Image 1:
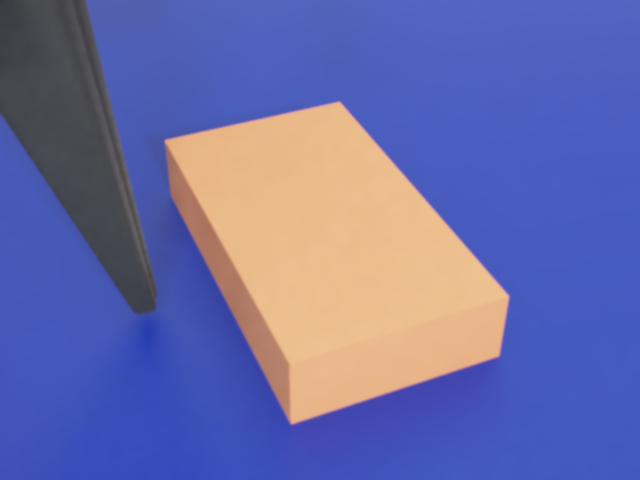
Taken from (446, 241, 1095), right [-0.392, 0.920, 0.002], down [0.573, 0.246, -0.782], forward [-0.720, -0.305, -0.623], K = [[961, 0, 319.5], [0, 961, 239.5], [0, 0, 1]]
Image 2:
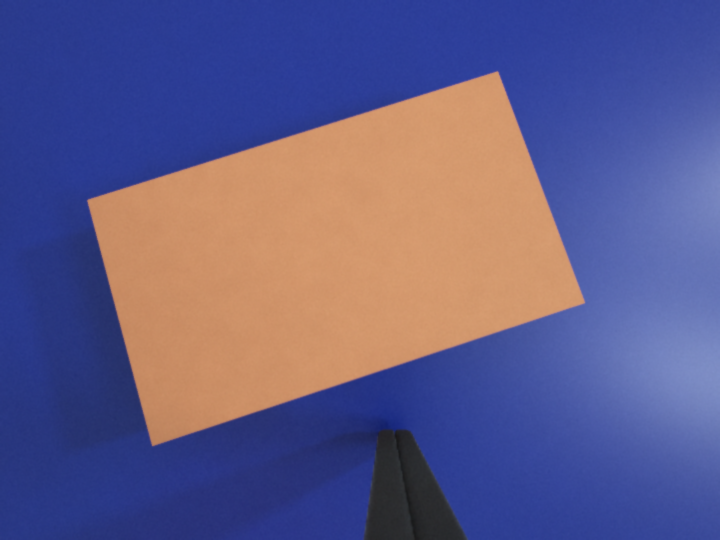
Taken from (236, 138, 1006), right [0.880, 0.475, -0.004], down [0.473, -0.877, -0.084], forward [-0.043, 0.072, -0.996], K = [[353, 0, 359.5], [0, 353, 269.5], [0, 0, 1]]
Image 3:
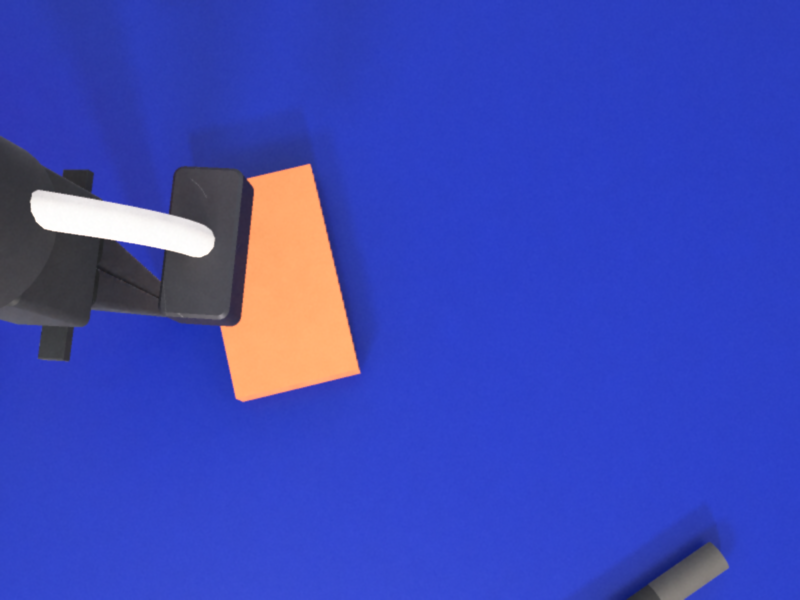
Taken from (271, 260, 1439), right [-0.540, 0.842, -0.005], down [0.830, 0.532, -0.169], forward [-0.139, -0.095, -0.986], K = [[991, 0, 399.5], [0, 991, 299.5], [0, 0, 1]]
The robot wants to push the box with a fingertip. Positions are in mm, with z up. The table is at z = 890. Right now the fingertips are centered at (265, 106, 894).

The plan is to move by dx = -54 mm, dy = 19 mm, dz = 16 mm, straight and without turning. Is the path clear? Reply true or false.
false
